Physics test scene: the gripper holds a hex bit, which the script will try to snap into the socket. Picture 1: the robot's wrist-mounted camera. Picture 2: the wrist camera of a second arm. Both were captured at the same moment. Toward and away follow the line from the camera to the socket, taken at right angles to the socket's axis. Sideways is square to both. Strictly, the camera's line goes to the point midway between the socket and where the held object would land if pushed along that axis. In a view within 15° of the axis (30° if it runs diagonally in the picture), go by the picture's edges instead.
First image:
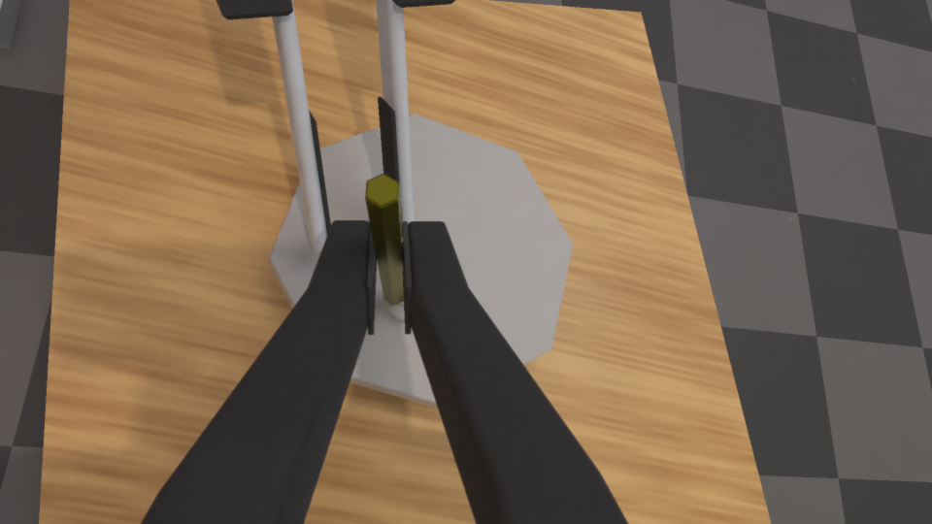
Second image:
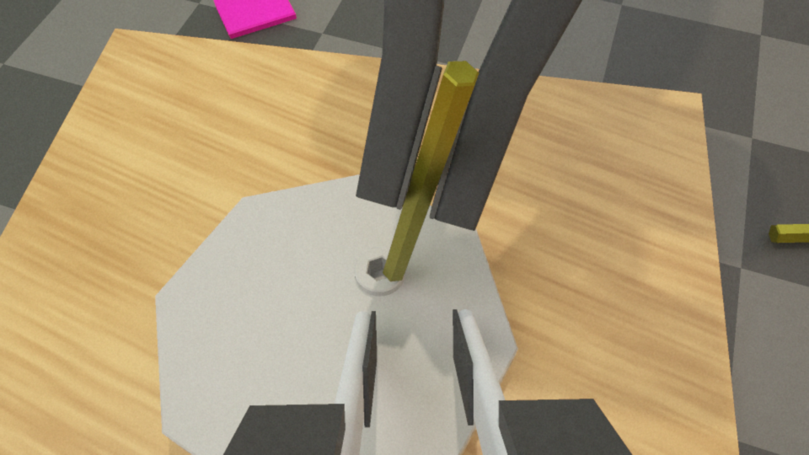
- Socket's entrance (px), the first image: (408, 298)
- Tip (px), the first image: (394, 295)
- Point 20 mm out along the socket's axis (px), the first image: (420, 278)
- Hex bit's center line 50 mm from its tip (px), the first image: (387, 238)
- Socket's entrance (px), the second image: (379, 268)
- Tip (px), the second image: (393, 272)
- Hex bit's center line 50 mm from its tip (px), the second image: (431, 160)
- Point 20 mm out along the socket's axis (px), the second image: (376, 229)
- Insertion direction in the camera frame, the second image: [0.00, 0.52, 0.86]
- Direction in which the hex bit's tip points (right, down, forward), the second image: [-0.16, 0.50, 0.85]
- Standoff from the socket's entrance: 0.6 mm
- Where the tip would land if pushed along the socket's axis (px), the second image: (394, 273)
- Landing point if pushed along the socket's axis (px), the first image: (394, 296)
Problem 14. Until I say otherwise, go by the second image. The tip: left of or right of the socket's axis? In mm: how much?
Right, 3.7 mm
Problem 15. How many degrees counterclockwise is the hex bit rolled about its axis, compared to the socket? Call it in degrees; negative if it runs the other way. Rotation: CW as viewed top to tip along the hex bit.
-9
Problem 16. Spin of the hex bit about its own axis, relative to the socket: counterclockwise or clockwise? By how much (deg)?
Clockwise, 9°
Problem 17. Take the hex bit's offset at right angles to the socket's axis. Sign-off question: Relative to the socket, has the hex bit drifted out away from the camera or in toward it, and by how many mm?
In toward the camera, 1.7 mm
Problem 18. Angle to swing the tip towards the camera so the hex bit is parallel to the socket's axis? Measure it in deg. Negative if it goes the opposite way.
1
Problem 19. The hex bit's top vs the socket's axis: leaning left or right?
Right
